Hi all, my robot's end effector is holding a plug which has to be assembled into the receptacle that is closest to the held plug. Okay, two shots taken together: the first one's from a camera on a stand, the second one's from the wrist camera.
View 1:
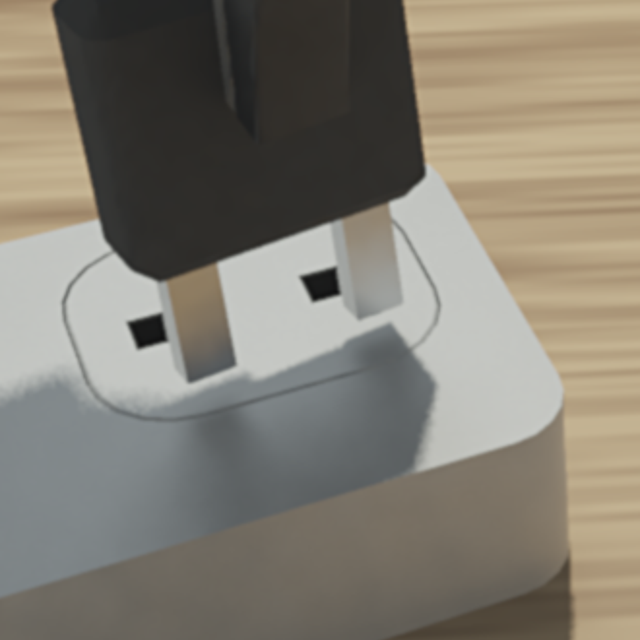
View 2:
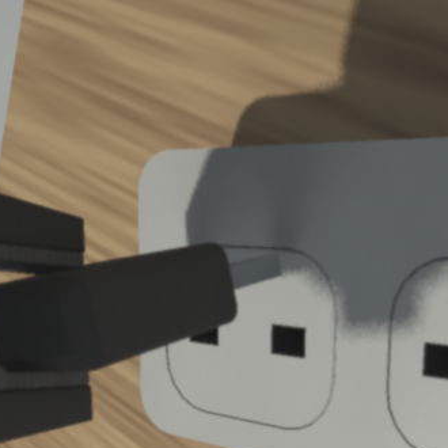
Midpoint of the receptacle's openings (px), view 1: [251, 303]
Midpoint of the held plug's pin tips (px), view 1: [292, 338]
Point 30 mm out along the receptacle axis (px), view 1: [221, 109]
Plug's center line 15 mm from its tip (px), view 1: [273, 232]
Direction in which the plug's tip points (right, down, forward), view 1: [0.04, 0.84, 0.54]
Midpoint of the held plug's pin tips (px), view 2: [225, 272]
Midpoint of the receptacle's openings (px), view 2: [244, 335]
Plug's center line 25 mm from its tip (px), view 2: [131, 298]
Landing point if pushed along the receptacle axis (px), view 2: [237, 271]
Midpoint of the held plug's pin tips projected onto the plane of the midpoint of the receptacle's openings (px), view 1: [295, 361]
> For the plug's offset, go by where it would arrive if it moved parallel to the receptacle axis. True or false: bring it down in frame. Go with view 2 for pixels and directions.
True
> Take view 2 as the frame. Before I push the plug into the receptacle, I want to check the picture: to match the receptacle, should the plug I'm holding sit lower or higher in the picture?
lower
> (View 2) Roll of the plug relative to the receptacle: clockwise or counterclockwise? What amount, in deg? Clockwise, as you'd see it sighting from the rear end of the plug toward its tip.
9° counterclockwise
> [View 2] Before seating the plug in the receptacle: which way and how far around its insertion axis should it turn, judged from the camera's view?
clockwise 9°
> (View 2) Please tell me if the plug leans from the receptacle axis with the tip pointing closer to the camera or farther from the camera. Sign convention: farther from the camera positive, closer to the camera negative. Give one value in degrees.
-1
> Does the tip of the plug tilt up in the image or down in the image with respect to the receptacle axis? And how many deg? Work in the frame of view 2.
8° up
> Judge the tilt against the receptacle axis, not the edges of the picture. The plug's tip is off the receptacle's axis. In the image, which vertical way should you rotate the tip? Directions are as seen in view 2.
Down
